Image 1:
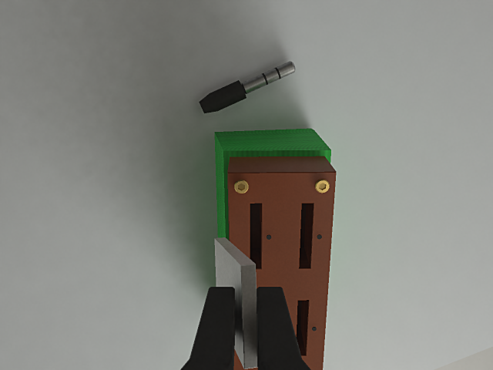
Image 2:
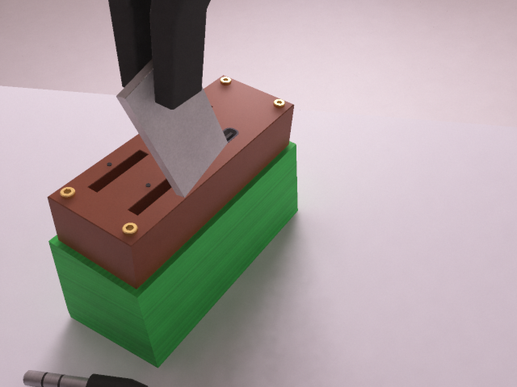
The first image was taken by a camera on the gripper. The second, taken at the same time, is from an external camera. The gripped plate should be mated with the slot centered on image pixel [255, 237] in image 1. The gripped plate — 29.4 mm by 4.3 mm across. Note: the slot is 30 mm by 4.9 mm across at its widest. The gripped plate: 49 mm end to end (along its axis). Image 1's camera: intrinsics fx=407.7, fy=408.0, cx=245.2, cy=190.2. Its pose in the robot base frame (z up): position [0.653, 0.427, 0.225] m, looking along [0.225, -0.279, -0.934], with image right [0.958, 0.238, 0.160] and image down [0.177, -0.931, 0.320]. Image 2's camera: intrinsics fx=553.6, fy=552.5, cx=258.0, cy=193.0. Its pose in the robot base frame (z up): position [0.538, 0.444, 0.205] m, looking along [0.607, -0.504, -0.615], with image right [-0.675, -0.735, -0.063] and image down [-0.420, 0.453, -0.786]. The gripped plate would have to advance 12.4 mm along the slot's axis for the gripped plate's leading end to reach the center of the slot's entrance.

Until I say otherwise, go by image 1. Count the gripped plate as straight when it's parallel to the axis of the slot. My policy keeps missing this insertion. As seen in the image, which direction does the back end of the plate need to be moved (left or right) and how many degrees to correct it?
Left, 12 degrees
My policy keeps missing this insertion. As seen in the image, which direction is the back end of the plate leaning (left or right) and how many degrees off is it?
Right, 12 degrees
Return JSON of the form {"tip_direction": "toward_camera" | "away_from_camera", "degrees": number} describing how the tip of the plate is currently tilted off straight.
{"tip_direction": "away_from_camera", "degrees": 17}
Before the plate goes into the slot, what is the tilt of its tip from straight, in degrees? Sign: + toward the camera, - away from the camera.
-17°
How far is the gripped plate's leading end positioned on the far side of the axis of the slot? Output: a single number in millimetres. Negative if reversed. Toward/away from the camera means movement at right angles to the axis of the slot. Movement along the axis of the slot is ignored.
+11
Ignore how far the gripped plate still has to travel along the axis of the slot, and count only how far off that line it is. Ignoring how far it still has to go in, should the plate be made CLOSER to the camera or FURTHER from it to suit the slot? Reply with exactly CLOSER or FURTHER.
CLOSER
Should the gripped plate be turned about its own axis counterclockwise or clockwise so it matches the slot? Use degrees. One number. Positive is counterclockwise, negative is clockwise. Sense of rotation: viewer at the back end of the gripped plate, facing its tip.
0
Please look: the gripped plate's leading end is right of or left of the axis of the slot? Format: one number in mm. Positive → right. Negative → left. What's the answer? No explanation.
-14
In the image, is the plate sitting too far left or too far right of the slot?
Left
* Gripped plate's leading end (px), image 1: [221, 274]
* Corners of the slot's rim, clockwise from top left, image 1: [249, 203], [261, 203], [261, 268], [250, 268]
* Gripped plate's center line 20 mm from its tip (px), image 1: [230, 288]
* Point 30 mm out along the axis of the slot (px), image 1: [257, 274]
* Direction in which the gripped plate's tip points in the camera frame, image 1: [-0.22, -0.04, 0.97]
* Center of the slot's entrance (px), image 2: [158, 191]
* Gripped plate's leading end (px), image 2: [202, 168]
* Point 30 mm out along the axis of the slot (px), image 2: [154, 130]
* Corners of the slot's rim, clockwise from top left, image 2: [127, 209], [178, 169], [187, 174], [137, 215]
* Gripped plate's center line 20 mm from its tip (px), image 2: [183, 131]
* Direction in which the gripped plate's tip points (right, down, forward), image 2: [0.27, 0.62, 0.73]
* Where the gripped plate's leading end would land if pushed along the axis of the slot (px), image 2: [202, 191]
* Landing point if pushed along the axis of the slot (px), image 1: [222, 259]
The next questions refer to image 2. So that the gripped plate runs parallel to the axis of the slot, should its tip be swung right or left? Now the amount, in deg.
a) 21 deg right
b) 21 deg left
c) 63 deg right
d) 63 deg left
b
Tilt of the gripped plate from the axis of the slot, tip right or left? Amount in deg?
Right, 21 deg
